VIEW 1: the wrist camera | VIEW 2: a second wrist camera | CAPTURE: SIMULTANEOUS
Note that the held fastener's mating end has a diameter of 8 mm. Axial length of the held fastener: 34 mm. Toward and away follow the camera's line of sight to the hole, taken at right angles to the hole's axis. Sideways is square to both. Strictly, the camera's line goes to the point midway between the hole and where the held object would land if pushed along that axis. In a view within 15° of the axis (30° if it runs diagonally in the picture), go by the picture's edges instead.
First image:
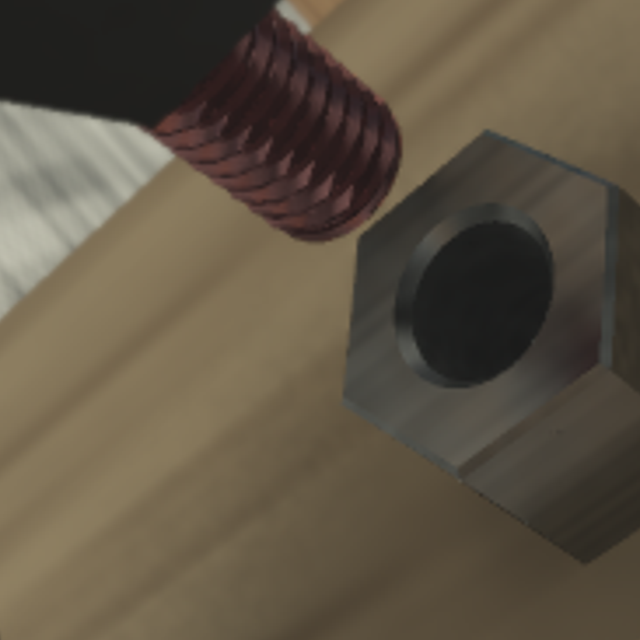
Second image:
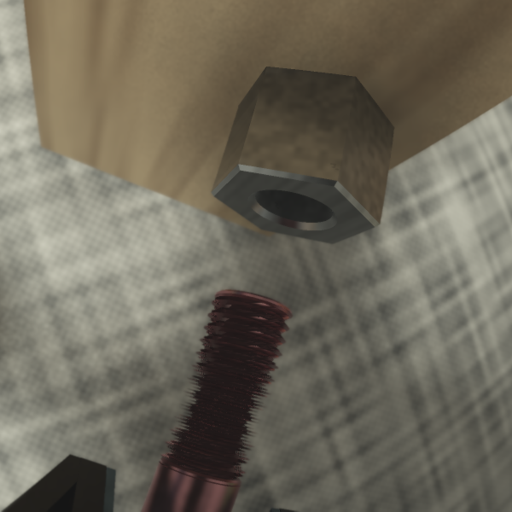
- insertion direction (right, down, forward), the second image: [0.33, -0.88, 0.34]
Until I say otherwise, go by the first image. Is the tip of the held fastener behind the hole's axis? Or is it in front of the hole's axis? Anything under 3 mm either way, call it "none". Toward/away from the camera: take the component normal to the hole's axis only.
none
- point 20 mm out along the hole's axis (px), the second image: (235, 402)
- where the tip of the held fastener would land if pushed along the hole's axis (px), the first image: (469, 265)
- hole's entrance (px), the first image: (472, 294)
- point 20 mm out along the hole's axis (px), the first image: (194, 102)
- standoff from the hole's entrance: 10 mm
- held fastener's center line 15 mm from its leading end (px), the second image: (206, 454)
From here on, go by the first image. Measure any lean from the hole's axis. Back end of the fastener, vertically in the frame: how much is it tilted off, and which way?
3°, up
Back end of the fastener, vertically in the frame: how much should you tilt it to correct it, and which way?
3°, down
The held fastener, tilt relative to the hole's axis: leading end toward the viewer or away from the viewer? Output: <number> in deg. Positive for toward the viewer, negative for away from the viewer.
-1
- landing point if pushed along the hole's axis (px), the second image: (281, 205)
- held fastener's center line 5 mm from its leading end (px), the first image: (268, 115)
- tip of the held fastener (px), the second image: (253, 302)
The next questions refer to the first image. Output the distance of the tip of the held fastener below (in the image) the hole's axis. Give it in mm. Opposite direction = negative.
-1
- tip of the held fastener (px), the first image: (335, 169)
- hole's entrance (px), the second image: (292, 211)
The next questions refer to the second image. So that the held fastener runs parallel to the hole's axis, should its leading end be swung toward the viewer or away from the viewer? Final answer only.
toward
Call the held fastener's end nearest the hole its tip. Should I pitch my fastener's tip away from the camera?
No.
